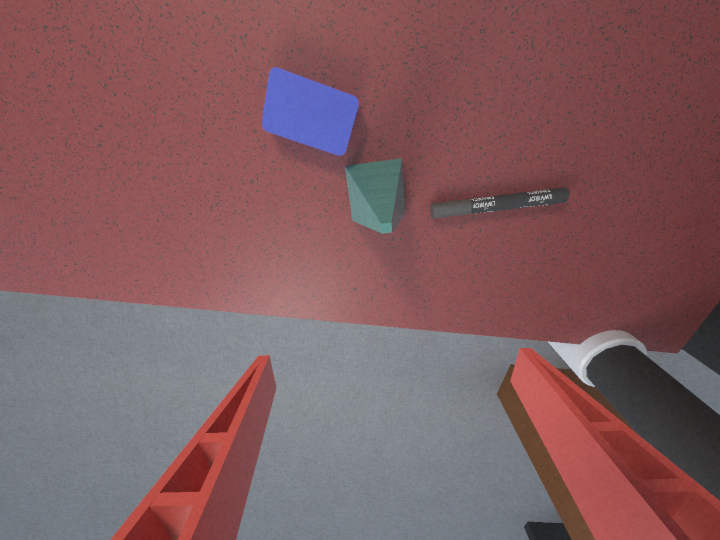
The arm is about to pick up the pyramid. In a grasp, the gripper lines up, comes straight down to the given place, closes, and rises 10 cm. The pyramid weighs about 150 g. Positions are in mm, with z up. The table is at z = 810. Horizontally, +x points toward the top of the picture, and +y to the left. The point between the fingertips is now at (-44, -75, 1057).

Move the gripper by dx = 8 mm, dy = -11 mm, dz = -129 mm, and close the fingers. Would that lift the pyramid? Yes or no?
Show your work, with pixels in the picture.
Open fingertips: (332, 226) and (445, 222)
Their height above the table: 119 mm
Way in: clear.
The fingers overlap it by 5 mm from their tips.
Width at the pads: 9 mm
Once gripped, the pads press on it about 10° from head-on.
Weight: about 150 g
Center of mass: (378, 198), 0 mm horizontally from the middle of where it's gripped
The pads can hold that.
Answer: Yes

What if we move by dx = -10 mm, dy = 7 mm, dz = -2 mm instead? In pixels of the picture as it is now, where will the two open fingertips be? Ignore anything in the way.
(257, 389) and (484, 383)
